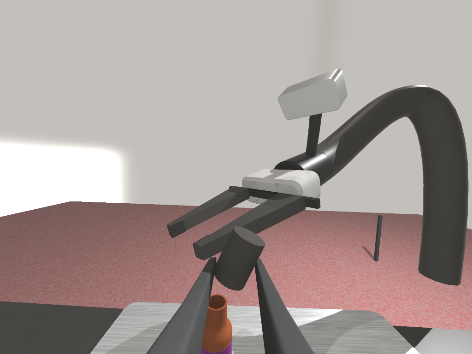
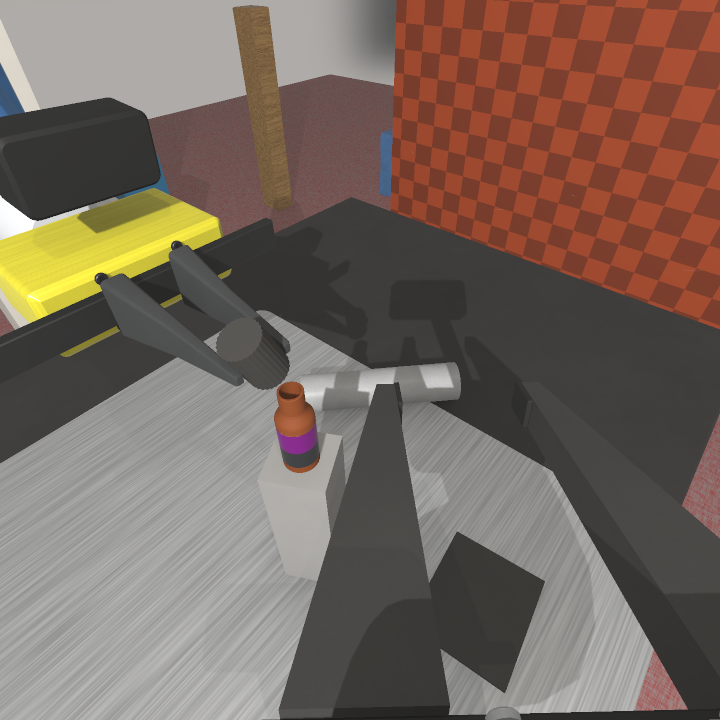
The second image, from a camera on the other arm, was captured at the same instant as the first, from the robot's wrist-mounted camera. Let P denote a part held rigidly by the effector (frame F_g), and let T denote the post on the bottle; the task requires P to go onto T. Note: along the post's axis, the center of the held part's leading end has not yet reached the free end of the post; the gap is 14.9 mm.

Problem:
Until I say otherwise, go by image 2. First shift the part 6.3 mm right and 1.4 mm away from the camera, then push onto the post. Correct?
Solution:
Not yet. Swing the part's top 18.7° right and 15.3° away from the camera, pivoting on its lower end. Then make that move, and slide it straight on.
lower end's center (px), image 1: (228,277)
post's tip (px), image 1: (216,301)
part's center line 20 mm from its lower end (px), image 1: (247,240)
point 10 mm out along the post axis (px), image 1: (216,282)
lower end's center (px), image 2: (268,369)
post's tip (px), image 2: (290,391)
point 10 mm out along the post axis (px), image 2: (286,372)
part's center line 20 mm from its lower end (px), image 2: (242,342)
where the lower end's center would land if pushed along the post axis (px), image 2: (274,396)
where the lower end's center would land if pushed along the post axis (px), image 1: (228,305)
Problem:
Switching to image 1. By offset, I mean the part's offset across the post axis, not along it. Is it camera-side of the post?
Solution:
Yes.
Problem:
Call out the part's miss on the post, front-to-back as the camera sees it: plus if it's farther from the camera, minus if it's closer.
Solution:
-2.7 mm
